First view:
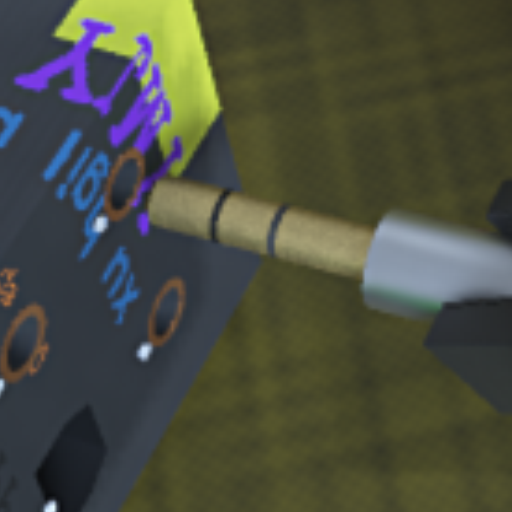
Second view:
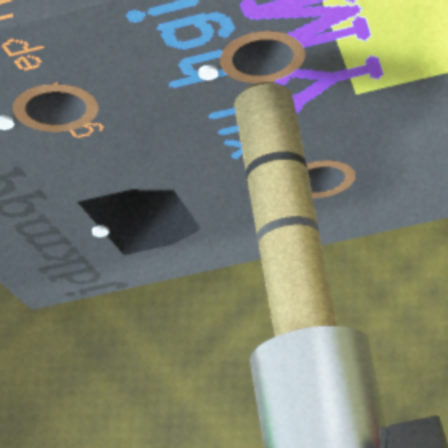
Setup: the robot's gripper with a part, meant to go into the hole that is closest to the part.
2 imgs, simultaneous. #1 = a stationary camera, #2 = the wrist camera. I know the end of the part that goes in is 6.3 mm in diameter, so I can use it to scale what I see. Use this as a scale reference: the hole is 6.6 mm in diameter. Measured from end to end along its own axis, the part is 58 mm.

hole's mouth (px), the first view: [124, 184]
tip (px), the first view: [153, 197]
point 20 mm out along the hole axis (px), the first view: [272, 228]
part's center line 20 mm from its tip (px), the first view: [305, 237]
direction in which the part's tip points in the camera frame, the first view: [-0.95, -0.20, 0.24]
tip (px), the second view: [262, 94]
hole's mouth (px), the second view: [262, 57]
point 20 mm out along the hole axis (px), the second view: [286, 224]
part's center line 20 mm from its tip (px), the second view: [293, 262]
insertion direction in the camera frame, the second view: [-0.14, -0.95, 0.29]
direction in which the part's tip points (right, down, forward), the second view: [-0.18, -0.94, 0.29]
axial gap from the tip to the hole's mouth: 4.4 mm
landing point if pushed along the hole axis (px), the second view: [257, 59]
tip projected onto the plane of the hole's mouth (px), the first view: [122, 187]

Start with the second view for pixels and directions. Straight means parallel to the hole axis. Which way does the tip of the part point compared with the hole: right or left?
Left

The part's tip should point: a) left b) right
b
